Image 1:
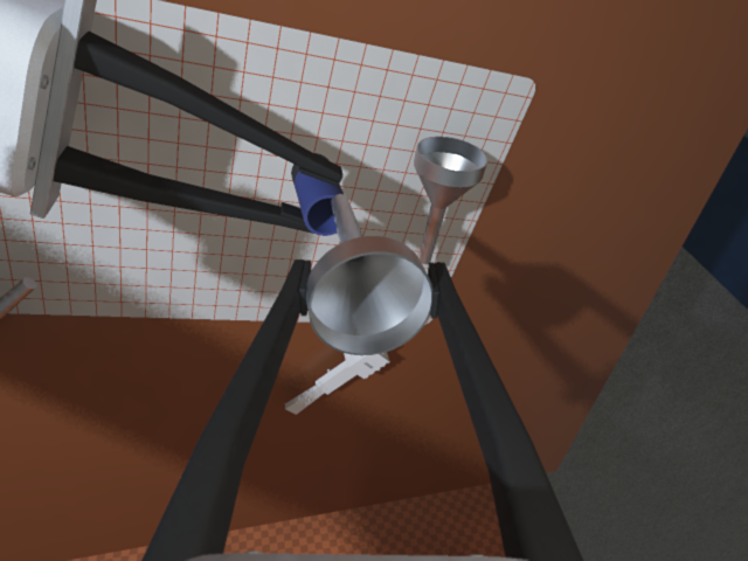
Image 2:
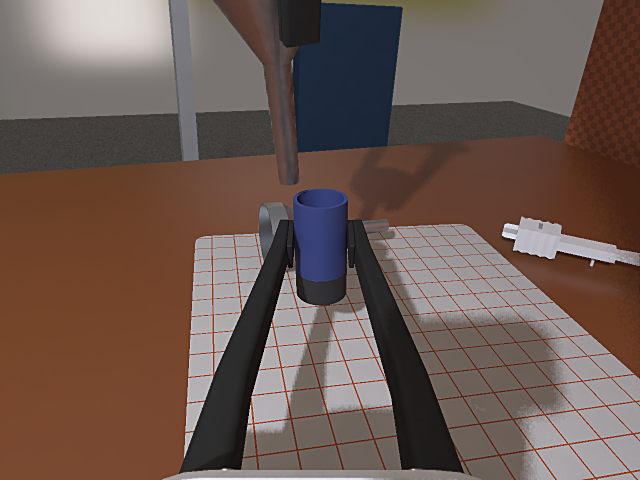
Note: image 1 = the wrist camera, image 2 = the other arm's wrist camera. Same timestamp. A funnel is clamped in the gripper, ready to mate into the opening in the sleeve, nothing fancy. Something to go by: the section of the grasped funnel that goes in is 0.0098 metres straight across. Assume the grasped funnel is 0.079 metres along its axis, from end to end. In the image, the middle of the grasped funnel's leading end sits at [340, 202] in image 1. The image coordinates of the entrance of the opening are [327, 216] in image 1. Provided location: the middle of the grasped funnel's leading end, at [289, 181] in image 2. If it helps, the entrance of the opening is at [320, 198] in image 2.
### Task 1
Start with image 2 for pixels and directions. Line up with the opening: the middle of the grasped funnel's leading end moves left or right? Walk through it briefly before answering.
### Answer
Leading end at [289, 181], opening at [320, 198]
Gap along the axis ≈ 7.5 mm
Pushed straight in, it lands at [290, 199]
Its miss has a component of 30.2 px left
Scale that way ≈ 2.54 px/mm
Offset = 30.2 / 2.54 = 11.9 mm
Answer: Right

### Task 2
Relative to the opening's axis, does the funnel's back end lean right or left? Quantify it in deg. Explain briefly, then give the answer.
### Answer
Leading end at [289, 181]
50 mm back along its center line: [274, 43]
If it were straight, that would be at [283, 41]
The difference has a component of 8.2 px left
At about 3.0 px/mm, that's 8.2 / 3.0 = 2.7 mm
Its back end leans asin(2.7 / 50) = 3° that way, so its leading end points right
Answer: Left, 3°

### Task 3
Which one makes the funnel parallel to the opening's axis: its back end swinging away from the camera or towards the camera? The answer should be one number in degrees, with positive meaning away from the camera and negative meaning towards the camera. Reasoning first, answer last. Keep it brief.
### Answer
If it were straight, the funnel would be seen about 70° from end-on
It's seen about 65° from end-on
Its back end leans 70 - 65 = 5° towards the camera, so its leading end points away from the camera
Answer: 5
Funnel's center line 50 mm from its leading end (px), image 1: [358, 261]
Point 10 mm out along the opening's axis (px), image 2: [320, 174]
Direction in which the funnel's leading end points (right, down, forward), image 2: [0.06, 0.84, 0.54]
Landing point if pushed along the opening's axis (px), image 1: [336, 193]

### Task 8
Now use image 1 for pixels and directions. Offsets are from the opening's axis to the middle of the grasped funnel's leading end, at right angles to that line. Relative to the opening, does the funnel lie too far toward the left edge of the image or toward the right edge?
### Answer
It lies too far toward the right edge.

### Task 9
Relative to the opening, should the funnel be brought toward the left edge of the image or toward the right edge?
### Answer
It should be brought toward the left edge.
